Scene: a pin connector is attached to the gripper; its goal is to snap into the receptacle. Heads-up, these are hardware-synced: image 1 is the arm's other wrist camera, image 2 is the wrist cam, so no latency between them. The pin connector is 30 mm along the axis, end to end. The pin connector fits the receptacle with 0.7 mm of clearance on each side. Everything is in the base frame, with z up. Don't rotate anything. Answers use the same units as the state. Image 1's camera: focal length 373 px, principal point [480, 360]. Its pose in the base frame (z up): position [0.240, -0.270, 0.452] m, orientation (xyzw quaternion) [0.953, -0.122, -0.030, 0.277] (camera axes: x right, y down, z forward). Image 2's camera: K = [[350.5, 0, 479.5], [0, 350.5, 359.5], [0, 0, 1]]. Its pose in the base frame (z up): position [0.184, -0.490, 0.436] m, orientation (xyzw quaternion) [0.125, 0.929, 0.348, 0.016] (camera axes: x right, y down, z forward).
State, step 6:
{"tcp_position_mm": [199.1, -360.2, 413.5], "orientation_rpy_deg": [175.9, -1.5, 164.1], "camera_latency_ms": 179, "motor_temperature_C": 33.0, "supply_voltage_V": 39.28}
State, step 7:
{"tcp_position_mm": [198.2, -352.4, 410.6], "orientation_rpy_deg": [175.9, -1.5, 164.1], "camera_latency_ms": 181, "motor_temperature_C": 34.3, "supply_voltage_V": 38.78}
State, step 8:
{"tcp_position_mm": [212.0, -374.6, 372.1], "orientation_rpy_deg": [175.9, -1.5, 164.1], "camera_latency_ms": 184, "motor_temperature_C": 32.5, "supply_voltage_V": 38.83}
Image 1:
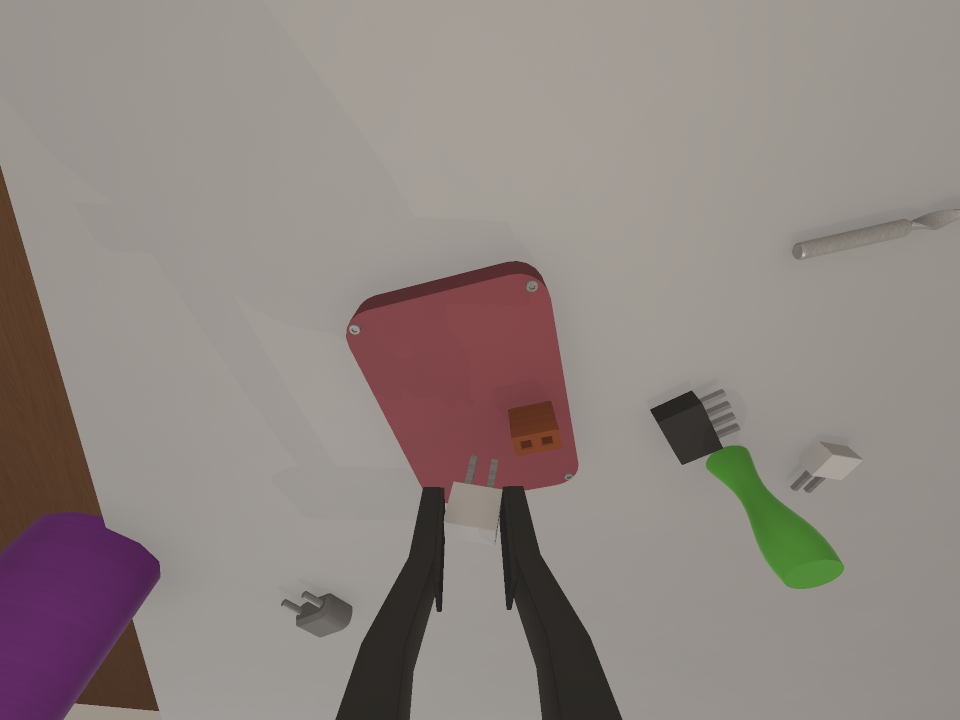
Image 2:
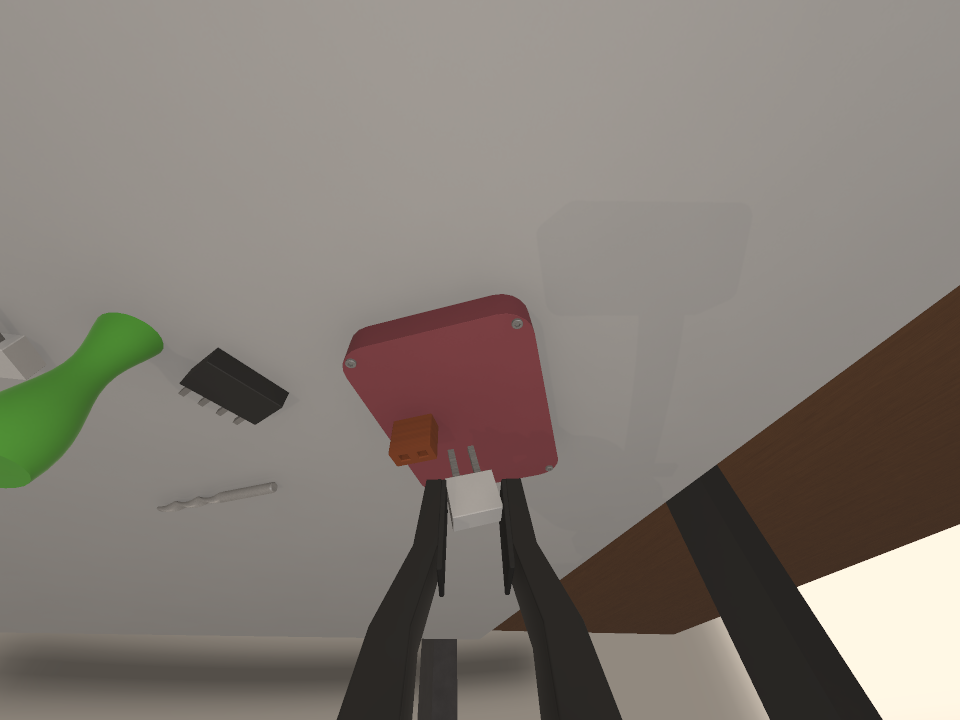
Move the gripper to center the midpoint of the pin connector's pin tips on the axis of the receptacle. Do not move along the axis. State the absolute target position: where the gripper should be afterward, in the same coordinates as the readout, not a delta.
[232.8, -373.5, 372.1]

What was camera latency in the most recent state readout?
184 ms

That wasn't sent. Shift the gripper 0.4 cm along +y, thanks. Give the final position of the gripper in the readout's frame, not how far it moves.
[212.0, -370.6, 372.1]

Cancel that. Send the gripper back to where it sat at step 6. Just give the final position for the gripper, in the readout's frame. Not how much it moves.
[199.1, -360.2, 413.5]
